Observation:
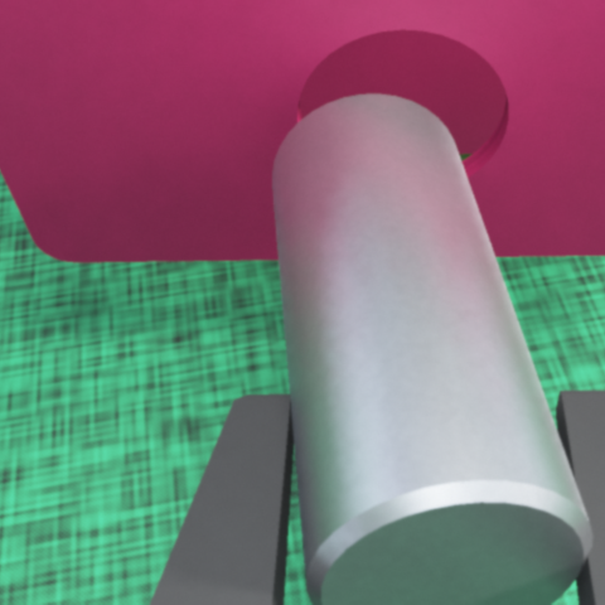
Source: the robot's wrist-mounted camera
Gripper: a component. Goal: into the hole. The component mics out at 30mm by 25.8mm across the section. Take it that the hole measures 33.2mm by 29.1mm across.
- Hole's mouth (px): (403, 120)
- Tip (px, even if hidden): (365, 172)
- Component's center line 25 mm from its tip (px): (391, 293)
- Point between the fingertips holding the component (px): (425, 401)
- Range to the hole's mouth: 12.9 cm
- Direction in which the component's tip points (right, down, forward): [-0.14, -0.67, 0.73]
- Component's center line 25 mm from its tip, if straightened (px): (362, 315)
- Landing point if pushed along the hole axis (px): (365, 145)
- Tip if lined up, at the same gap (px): (403, 147)
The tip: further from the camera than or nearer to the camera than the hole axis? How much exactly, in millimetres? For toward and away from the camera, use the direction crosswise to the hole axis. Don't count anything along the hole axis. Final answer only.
Further, 4.6 mm
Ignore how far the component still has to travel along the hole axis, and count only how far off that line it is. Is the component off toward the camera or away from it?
away
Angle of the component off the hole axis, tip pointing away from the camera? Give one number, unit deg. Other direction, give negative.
+8
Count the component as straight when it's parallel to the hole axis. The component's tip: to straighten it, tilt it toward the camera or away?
Toward, by 8°.
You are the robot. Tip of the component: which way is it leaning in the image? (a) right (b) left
b
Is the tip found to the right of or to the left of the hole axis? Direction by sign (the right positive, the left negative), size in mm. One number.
-5.2
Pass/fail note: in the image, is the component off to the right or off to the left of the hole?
Off to the left
